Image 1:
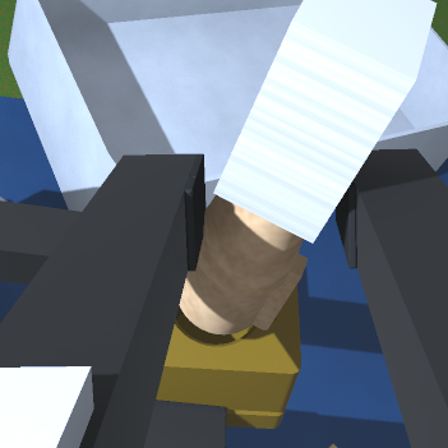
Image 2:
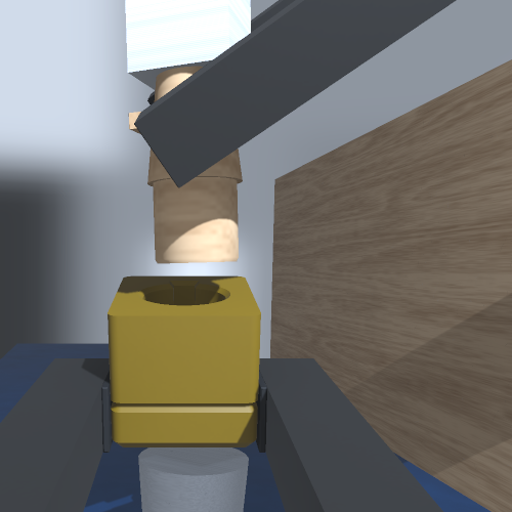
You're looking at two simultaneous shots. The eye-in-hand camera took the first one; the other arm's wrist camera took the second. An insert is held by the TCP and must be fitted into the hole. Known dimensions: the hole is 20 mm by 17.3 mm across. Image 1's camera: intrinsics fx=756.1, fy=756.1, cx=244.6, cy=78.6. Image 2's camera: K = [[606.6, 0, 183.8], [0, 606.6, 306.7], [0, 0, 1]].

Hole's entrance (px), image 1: [216, 301]
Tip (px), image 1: [217, 295]
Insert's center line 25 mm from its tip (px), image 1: [258, 218]
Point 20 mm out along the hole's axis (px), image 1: [226, 244]
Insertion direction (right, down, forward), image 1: [-0.12, 0.73, 0.68]
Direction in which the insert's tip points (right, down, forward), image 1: [-0.31, 0.71, 0.63]
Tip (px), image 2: [197, 262]
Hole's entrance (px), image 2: [184, 293]
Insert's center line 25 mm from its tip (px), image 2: [193, 138]
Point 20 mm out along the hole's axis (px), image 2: [184, 195]
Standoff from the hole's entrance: 6.6 mm
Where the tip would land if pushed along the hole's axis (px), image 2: [196, 293]
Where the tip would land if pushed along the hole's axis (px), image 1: [214, 313]
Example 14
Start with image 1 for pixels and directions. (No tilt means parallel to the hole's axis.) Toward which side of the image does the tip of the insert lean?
Left
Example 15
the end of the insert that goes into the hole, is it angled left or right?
left
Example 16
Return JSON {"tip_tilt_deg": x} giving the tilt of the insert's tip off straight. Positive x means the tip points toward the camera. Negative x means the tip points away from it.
{"tip_tilt_deg": 3}
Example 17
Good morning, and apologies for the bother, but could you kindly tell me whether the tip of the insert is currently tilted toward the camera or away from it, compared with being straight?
Toward
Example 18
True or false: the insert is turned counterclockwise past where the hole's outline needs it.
False
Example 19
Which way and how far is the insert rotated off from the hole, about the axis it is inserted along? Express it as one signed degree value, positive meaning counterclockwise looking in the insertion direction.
-20°
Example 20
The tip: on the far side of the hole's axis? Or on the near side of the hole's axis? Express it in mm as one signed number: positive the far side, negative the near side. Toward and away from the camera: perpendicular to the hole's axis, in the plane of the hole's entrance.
-2.6
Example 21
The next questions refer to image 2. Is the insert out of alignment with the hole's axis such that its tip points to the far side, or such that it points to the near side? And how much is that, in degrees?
11 degrees to the near side
